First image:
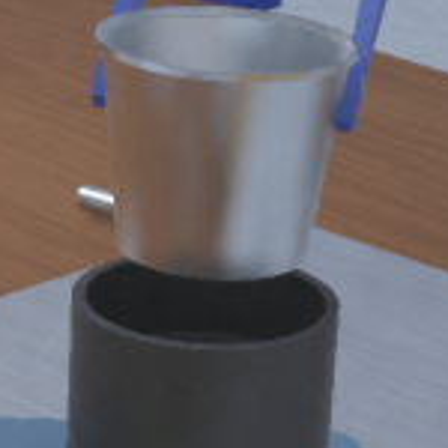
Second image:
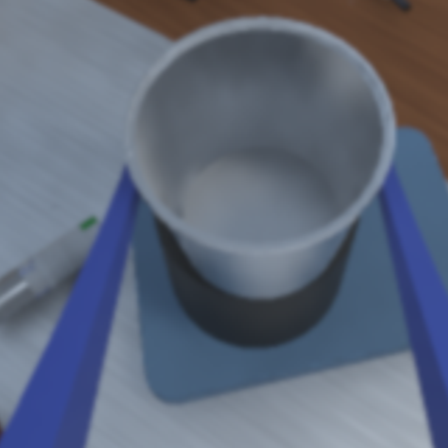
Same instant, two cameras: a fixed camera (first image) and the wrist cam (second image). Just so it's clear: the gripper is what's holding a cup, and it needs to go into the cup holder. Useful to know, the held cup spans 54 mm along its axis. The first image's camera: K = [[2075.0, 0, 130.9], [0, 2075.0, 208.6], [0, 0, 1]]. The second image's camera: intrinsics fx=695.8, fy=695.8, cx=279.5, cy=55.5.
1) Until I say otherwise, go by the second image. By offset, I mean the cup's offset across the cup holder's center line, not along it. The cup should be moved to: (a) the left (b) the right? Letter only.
a

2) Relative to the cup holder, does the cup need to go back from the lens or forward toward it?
Back from the lens, 12 mm.

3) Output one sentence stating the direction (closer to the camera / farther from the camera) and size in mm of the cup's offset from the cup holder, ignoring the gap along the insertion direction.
The cup is 12 mm closer to the camera.
